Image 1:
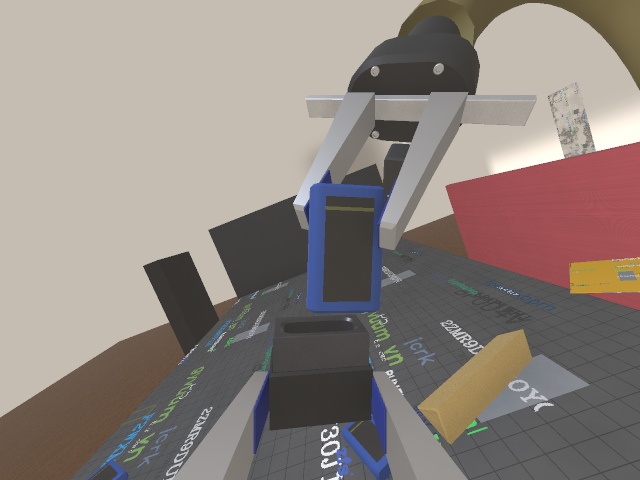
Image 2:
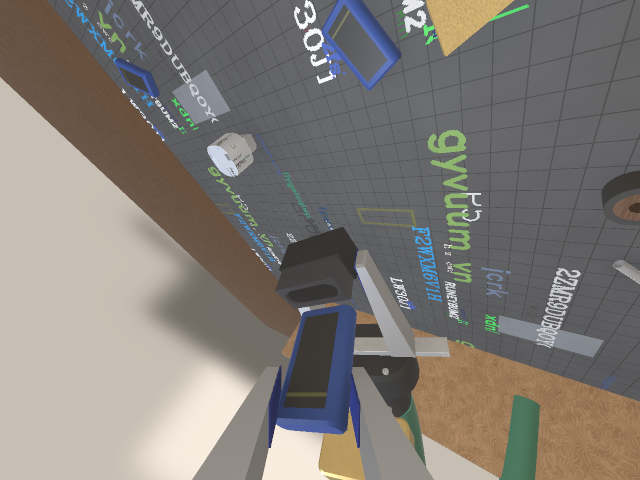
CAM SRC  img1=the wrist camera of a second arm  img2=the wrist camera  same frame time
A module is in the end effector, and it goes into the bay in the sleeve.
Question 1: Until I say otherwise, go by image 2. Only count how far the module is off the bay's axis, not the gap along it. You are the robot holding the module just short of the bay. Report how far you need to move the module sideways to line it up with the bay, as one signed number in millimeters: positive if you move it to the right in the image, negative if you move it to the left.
-10.9 mm
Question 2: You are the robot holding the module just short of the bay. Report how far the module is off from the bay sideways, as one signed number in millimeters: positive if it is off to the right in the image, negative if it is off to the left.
+10.9 mm
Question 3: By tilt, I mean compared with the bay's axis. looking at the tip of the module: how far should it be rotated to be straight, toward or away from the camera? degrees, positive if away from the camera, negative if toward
-3°
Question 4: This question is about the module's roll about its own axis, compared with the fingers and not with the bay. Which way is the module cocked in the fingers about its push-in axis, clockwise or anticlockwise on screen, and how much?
anticlockwise, 31°
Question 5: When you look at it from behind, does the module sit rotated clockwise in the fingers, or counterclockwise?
counterclockwise
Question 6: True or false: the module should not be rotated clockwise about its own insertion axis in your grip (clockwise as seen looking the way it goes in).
False
